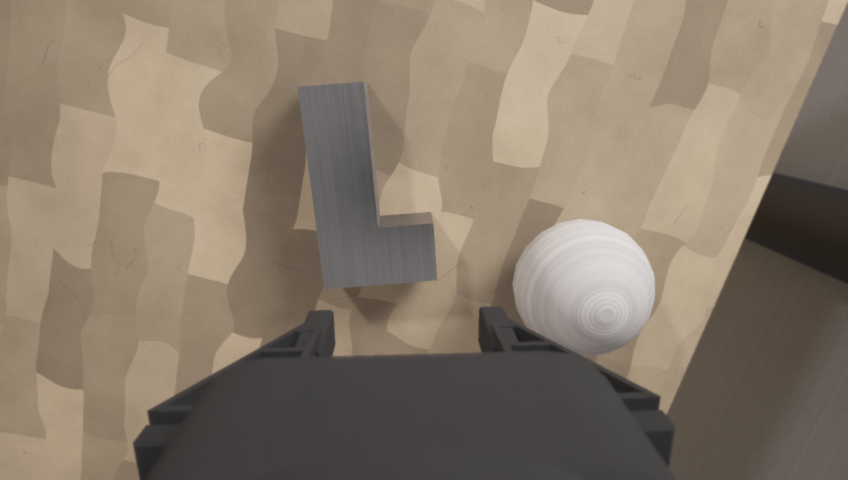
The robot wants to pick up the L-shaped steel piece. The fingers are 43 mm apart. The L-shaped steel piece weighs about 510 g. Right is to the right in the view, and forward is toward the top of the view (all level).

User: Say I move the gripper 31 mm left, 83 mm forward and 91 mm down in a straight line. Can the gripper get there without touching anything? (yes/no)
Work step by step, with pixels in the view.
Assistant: Path of the gripper's tip: [406, 326] to [328, 50]
Height above the table: 100 mm to 9 mm
Nothing is in the way.
Answer: yes
